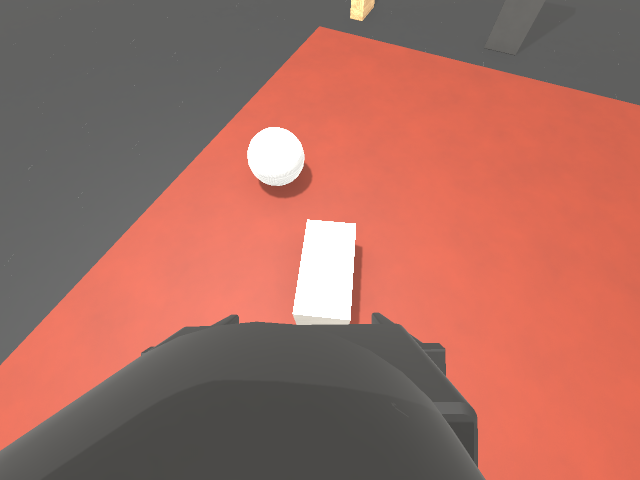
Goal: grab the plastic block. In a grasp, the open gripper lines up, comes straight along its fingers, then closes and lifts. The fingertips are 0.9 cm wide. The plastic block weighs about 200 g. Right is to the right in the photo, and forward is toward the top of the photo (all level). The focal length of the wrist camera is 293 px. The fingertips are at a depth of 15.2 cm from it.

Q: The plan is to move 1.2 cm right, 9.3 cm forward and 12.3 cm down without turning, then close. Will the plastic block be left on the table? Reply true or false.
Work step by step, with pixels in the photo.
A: Open fingertips: [293, 259] and [359, 258]
Their height above the table: 2.6 cm
Way in: clear.
The fingers overlap it by 2.5 cm from their tips.
Width at the pads: 5.2 cm
Once gripped, the pads press on it about 5° from head-on.
Weight: about 200 g
Center of mass: [326, 274]
The pads can hold that.
Answer: false

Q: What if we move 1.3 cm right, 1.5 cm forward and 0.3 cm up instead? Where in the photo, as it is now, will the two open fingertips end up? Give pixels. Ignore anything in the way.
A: [266, 292] and [395, 290]

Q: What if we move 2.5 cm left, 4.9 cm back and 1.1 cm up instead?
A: [154, 438] and [323, 436]

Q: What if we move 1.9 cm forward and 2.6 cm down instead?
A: [253, 302] and [363, 300]

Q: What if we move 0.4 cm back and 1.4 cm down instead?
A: [244, 335] and [368, 333]

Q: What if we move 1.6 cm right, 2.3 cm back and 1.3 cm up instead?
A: [260, 368] and [416, 366]

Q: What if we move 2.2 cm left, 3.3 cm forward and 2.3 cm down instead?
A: [221, 279] and [328, 278]

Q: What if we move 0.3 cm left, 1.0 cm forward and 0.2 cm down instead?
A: [237, 305] and [364, 304]

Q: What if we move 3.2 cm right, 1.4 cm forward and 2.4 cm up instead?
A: [297, 281] and [444, 279]
